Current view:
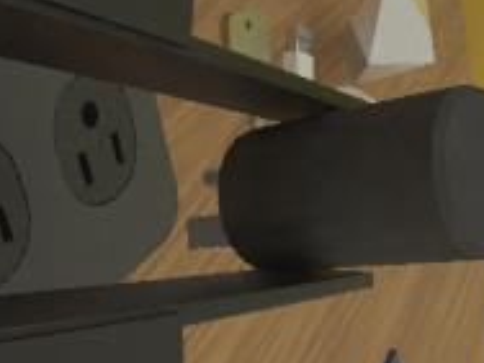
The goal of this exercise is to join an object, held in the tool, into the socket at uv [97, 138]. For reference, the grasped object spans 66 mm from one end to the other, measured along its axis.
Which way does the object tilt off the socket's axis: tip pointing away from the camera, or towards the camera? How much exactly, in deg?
17 deg away

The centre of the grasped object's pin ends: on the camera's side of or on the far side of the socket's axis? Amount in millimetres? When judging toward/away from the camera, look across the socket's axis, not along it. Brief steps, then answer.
Tip at (211, 208), socket at (97, 138)
Gap along the axis ≈ 35.2 mm
Pushed straight in, it lands at (84, 205)
Its miss has a component of 13.8 px towards the camera
Scale that way ≈ 2.81 px/mm
Offset = 13.8 / 2.81 = 4.9 mm
Answer: 4.9 mm to the camera's side

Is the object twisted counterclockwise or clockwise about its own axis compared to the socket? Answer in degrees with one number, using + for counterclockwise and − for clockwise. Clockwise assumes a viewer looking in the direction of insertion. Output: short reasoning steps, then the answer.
Across its tip, its midline runs from (209, 168) to (214, 248)
Matched to the socket, that would run from (196, 172) to (227, 243)
So it's rolled about 27° clockwise
Answer: -27

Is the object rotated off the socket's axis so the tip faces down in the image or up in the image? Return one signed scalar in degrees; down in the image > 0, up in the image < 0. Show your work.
Tip at (211, 208)
50 mm back along its center line: (412, 182)
If it were straight, that would be at (449, 213)
The difference has a component of 33.9 px up in the image
At about 5.82 px/mm, that's 33.9 / 5.82 = 5.8 mm
Its rear end leans asin(5.8 / 50) = 7° that way, so its tip points down in the image
Answer: 7

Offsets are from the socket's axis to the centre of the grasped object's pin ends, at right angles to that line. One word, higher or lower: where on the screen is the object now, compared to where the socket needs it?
lower

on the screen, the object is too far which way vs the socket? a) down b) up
a
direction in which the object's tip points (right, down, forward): [-0.78, 0.09, 0.61]
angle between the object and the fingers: 73 deg
